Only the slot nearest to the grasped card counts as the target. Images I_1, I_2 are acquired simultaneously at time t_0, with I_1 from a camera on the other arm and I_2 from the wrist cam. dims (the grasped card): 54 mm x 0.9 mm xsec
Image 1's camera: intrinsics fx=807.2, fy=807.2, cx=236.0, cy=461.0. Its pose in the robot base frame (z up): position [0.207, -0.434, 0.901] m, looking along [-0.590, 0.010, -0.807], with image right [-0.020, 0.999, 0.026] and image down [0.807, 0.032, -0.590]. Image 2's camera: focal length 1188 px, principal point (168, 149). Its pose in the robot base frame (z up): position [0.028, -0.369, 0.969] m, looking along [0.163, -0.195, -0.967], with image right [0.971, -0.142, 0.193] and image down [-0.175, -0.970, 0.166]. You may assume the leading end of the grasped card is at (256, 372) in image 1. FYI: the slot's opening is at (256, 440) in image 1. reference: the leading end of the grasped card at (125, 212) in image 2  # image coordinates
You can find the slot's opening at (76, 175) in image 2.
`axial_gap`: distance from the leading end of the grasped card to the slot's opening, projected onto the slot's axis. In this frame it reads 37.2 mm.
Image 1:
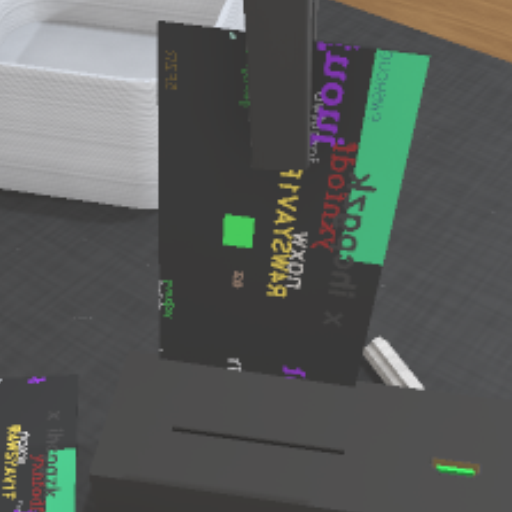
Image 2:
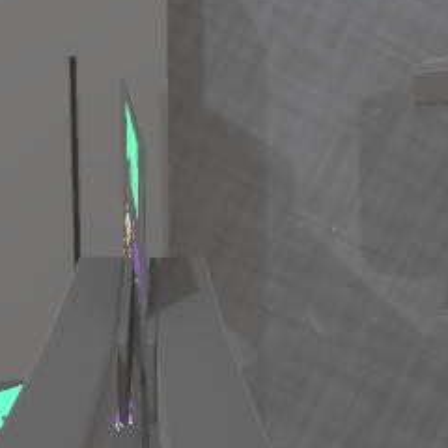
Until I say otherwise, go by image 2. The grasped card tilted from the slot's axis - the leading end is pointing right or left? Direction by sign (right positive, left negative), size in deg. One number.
7.4
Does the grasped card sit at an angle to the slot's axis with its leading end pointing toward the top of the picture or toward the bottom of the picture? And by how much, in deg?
0.9 degrees down
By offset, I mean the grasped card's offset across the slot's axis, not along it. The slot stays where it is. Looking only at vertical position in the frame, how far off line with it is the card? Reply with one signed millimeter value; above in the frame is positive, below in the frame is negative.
-0.8 mm
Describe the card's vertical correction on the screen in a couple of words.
Move it up
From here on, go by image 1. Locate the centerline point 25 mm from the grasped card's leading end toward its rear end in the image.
(265, 296)
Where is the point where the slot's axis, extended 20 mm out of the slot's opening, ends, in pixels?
(259, 398)
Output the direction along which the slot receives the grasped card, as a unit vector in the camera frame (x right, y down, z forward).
[-0.03, 0.59, 0.81]
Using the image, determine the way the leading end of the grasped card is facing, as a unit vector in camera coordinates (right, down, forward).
[-0.06, 0.68, 0.73]
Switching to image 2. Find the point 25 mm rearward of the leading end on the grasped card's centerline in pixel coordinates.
(129, 241)
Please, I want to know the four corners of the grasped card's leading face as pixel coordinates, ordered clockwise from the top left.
(120, 86), (125, 86), (129, 334), (125, 334)
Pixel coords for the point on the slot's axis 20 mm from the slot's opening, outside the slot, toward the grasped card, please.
(87, 192)
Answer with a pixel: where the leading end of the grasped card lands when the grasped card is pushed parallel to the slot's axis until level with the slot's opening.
(99, 177)
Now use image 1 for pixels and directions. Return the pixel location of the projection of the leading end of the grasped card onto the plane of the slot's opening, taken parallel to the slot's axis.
(251, 453)
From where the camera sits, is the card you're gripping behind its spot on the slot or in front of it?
In front
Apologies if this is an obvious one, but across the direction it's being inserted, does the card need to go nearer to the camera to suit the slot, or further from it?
further
